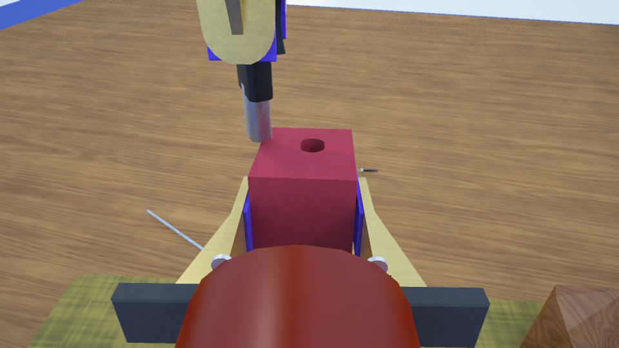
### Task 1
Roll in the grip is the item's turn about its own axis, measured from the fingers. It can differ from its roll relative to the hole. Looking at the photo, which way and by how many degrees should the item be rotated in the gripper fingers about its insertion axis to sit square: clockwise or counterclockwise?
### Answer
clockwise, 25.4°
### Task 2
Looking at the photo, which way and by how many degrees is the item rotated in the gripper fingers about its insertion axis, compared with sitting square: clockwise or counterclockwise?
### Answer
counterclockwise, 25.4°
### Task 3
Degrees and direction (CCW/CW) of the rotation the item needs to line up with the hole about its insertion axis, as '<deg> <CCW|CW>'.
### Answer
25.4 CW
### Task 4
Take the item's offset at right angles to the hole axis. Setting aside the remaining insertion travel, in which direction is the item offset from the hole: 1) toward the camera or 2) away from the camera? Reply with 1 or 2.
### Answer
2
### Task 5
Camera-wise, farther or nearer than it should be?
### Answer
Farther
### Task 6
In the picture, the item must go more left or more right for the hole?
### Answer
More right
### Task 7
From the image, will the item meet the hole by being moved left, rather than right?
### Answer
No
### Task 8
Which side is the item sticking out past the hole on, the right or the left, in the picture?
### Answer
left
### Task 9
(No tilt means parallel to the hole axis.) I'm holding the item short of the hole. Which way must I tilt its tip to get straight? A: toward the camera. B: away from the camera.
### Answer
A
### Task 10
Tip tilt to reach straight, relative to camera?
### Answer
8.6° toward the camera.
